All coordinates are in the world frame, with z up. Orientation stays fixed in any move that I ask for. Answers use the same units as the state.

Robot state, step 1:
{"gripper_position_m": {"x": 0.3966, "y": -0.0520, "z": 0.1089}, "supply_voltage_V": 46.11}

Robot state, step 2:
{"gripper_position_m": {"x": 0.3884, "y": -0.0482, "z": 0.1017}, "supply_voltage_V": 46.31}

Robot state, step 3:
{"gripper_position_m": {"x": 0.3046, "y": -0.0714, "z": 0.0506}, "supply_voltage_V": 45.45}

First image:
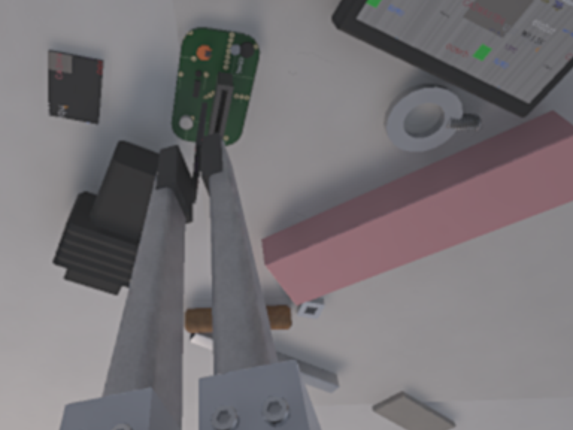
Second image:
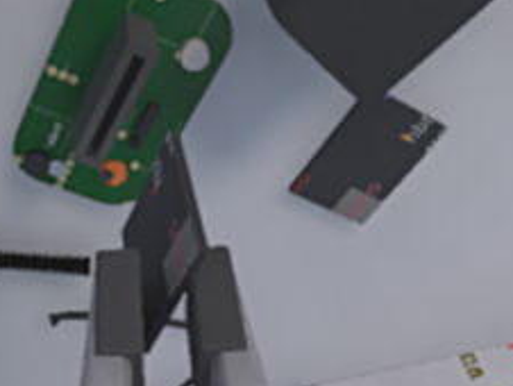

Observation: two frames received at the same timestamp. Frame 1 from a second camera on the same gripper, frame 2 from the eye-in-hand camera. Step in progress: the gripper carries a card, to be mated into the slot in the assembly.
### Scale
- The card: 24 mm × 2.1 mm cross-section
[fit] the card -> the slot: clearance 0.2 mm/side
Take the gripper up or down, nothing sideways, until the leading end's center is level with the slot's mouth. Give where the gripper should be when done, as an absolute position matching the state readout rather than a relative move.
{"x": 0.3046, "y": -0.0714, "z": 0.0319}
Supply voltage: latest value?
45.45 V
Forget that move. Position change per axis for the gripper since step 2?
{"x": -0.0838, "y": -0.0232, "z": -0.0511}
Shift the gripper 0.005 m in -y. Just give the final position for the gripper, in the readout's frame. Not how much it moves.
{"x": 0.3046, "y": -0.0764, "z": 0.0506}
